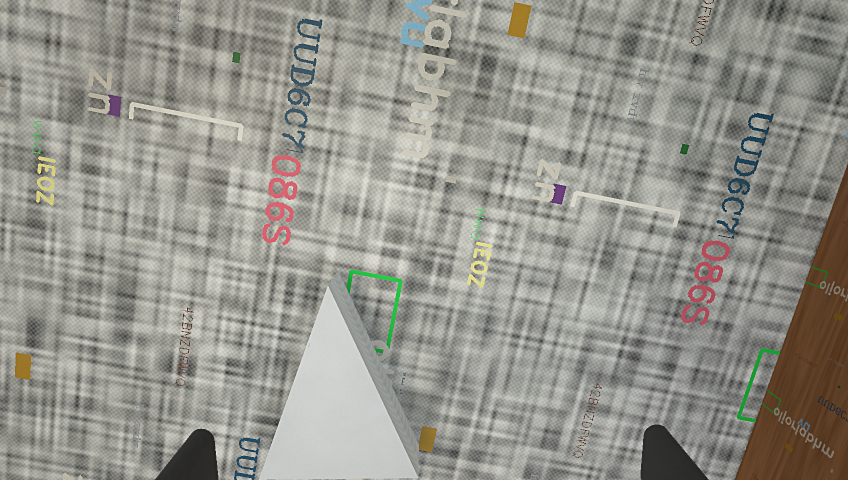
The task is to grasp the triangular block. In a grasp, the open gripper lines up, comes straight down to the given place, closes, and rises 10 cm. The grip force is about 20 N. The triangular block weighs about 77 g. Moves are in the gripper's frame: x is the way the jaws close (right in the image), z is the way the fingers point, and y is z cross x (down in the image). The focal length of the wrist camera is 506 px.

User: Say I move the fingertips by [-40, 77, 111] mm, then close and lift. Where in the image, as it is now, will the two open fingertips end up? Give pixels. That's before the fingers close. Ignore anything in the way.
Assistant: [242, 458] and [451, 456]

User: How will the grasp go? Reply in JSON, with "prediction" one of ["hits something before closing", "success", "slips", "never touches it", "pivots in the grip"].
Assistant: {"prediction": "success"}
